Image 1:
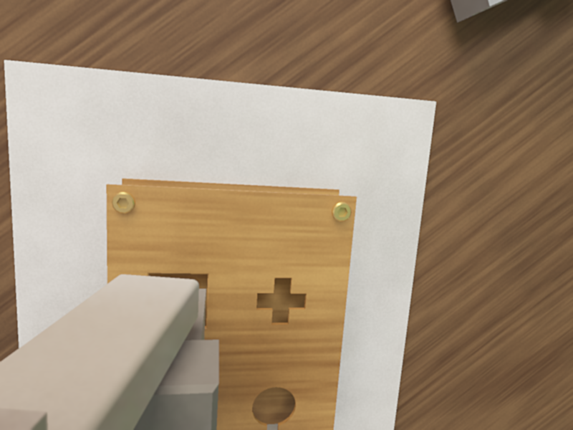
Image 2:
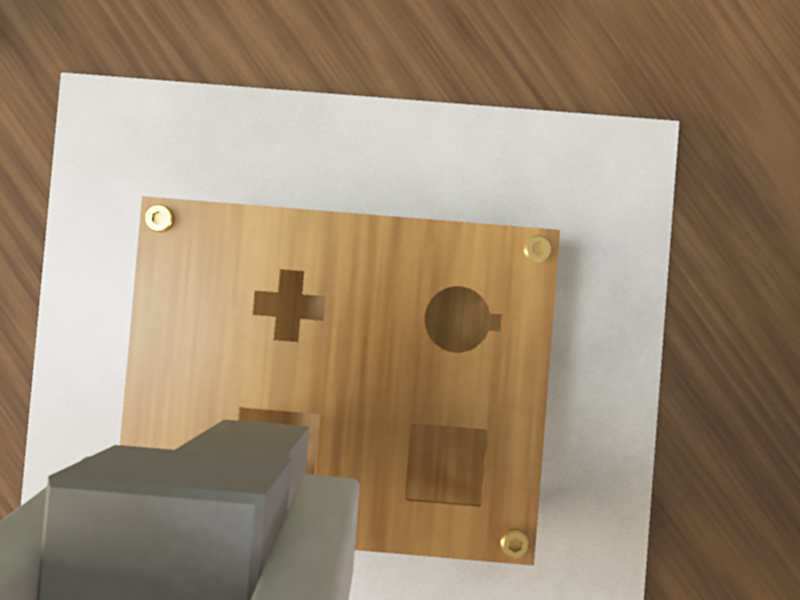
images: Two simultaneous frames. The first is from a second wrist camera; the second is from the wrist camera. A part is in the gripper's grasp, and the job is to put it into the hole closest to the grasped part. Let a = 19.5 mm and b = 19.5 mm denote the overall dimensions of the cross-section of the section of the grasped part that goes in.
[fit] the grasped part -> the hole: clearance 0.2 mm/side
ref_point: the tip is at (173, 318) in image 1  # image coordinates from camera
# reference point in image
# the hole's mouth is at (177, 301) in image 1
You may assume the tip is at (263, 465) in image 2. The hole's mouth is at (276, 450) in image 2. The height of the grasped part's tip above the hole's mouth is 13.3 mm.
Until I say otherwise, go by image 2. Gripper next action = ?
It's lined up and straight, so guide it straight in.
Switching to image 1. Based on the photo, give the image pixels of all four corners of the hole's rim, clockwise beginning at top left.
(148, 273), (208, 274), (206, 327), (147, 328)
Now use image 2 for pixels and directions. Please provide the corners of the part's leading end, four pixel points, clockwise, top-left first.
(224, 419), (309, 426), (302, 512), (216, 505)
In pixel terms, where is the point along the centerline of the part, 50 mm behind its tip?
(168, 571)
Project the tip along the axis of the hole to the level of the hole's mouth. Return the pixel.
(276, 450)
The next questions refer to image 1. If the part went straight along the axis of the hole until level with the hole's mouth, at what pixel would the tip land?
(177, 301)
